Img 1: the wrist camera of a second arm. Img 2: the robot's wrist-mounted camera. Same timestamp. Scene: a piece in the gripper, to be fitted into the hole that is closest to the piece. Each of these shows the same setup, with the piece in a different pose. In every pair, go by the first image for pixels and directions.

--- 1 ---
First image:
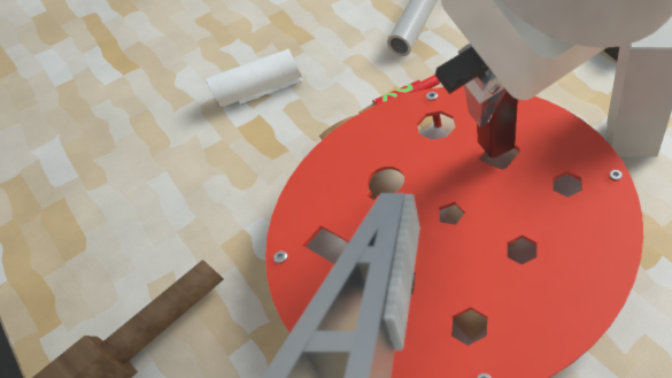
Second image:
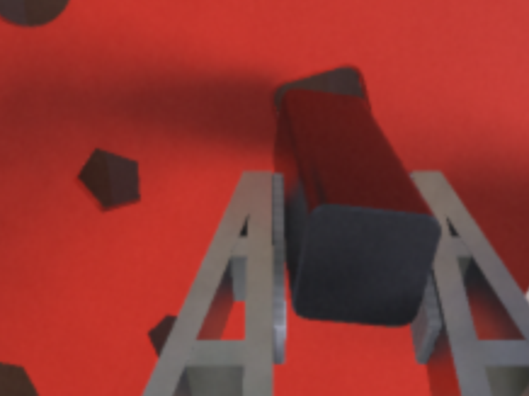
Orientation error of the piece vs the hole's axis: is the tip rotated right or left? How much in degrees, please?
left, 4°

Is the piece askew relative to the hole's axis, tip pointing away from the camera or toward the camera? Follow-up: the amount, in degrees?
away, 1°

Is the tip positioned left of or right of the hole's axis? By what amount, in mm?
left, 1 mm

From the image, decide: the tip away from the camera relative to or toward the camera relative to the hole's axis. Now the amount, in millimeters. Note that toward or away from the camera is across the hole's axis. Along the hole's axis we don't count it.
toward, 1 mm
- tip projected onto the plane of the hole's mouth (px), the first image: x=497, y=155

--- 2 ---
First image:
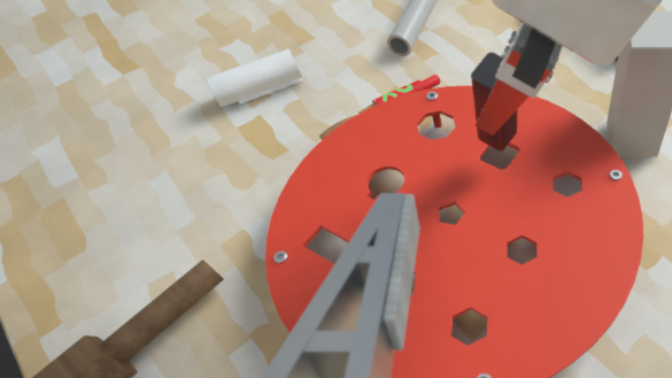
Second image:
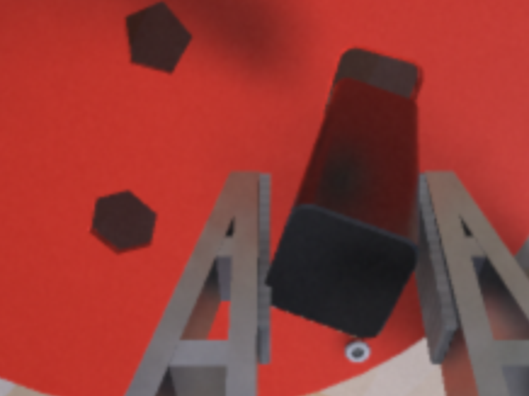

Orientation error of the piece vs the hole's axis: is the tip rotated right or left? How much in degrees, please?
left, 1°

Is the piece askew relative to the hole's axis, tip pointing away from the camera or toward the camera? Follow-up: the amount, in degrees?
away, 12°

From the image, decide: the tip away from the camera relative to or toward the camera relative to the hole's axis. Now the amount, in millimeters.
toward, 4 mm
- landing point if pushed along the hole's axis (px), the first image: x=499, y=158

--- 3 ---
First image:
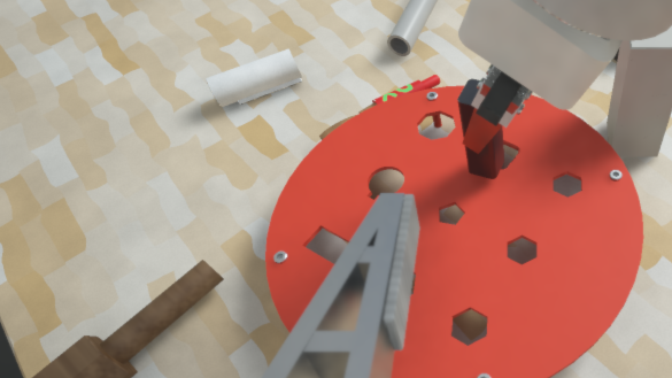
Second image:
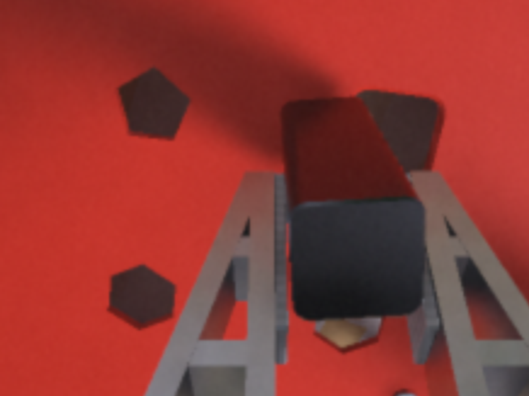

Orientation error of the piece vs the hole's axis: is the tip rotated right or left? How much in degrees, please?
0°

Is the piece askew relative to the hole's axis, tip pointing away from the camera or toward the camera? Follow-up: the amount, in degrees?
0°

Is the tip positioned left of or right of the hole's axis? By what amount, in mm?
left, 7 mm

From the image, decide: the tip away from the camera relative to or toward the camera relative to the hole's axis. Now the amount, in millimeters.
toward, 11 mm
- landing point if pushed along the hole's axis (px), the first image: x=487, y=170

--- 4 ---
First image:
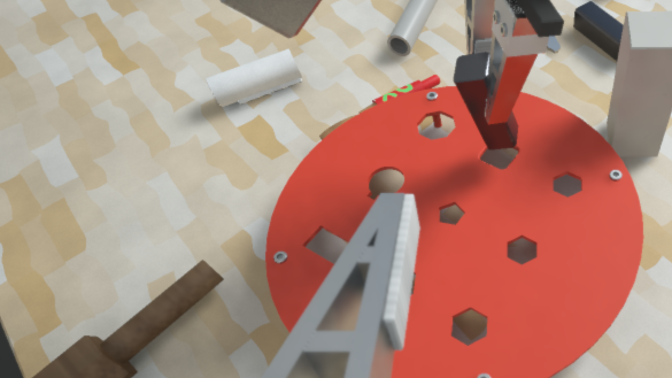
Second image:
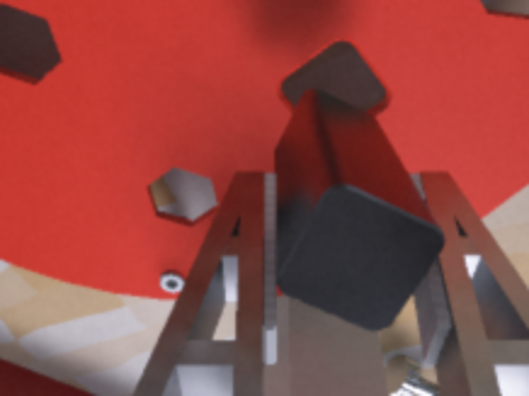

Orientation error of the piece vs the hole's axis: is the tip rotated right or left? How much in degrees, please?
right, 14°

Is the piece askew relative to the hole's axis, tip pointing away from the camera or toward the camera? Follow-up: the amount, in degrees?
away, 3°

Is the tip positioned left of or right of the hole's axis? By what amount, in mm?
right, 3 mm

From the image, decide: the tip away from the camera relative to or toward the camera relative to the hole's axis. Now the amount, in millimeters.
toward, 2 mm
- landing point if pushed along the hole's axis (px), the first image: x=504, y=155

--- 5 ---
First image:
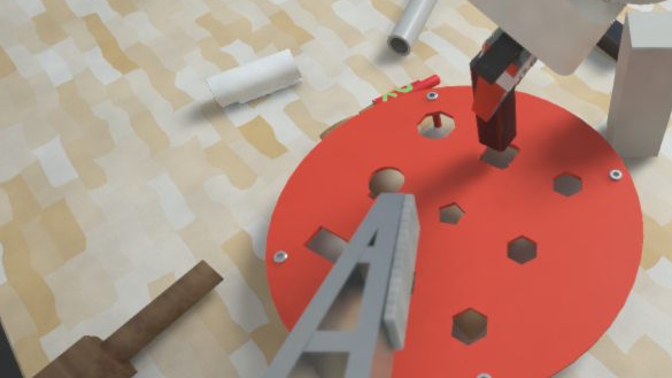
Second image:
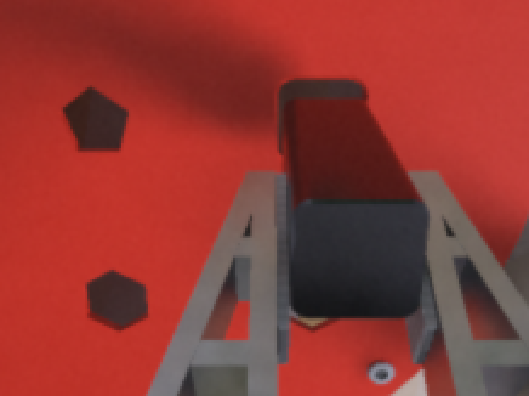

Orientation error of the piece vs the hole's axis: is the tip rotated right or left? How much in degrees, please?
0°

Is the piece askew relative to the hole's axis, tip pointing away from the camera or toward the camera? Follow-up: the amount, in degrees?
0°

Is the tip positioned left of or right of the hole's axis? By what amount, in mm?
0 mm

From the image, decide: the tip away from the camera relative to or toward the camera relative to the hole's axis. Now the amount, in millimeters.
0 mm
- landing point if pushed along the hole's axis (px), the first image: x=498, y=153

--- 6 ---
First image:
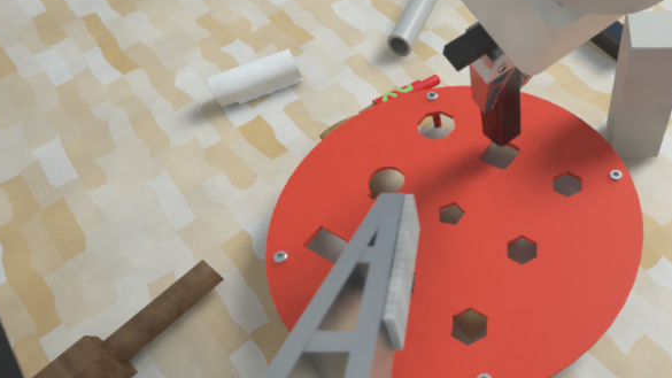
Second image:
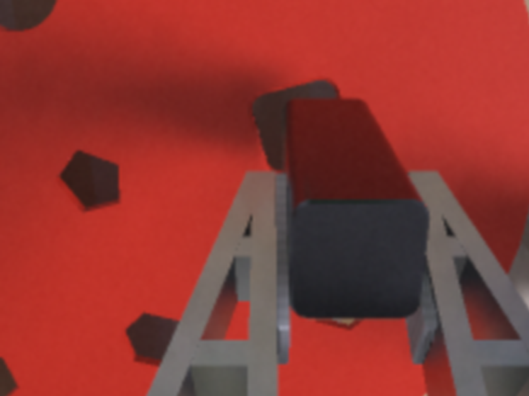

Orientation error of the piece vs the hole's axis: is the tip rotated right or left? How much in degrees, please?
0°

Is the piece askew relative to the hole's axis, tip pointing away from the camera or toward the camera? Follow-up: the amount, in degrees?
toward, 1°

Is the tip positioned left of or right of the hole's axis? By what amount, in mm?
right, 2 mm

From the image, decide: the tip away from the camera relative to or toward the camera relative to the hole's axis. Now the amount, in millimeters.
away, 4 mm
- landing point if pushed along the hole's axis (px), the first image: x=502, y=147
